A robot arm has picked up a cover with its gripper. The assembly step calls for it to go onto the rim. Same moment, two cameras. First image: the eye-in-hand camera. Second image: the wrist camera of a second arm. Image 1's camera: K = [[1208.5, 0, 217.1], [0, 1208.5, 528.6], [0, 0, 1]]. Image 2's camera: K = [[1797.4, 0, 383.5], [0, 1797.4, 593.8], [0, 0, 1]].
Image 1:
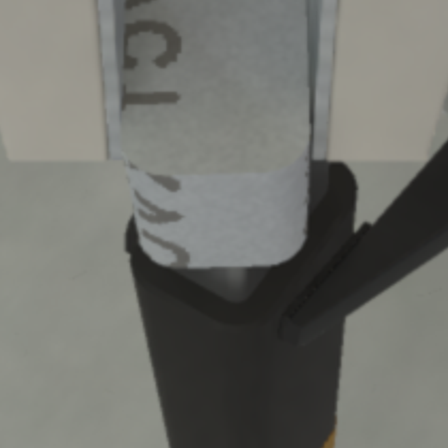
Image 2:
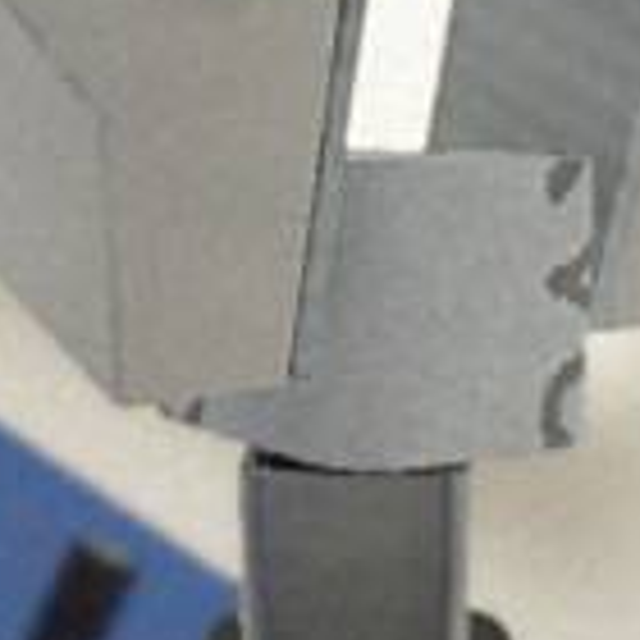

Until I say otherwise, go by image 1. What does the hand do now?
Twist the cover 34° clockwise, as seen from its back end. Shift the cover 2.0 mm right and 2.2 mm to the far side. Then push it straight on.
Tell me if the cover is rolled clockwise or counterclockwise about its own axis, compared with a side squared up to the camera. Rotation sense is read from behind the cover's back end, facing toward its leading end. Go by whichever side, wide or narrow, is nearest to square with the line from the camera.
clockwise
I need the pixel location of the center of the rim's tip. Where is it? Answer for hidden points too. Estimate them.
(240, 147)
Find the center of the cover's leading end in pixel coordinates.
(222, 166)
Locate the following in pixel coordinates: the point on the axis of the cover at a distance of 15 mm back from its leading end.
(214, 62)
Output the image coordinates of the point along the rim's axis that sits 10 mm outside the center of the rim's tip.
(237, 80)
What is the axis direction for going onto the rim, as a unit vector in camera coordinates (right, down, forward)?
[0.05, 0.35, 0.94]
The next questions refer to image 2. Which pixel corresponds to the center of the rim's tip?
(356, 439)
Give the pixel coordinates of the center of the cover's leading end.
(361, 427)
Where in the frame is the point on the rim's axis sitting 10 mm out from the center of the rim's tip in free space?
(355, 254)
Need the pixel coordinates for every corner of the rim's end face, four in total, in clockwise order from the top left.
(260, 410), (456, 410), (472, 474), (234, 474)
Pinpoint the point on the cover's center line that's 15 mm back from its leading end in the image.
(361, 153)
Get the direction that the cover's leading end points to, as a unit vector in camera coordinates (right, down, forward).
[0.00, 0.96, 0.27]
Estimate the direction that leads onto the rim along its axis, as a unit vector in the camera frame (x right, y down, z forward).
[0.00, 0.96, 0.27]
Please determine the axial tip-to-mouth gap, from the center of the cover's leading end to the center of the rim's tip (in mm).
0.1 mm
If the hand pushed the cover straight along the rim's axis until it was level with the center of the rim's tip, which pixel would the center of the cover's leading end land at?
(361, 430)
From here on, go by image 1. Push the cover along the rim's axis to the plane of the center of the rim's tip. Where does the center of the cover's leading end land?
(222, 166)
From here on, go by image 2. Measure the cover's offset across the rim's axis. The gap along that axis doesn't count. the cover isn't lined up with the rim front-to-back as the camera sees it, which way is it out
back, away from the camera
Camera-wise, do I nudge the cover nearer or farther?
nearer
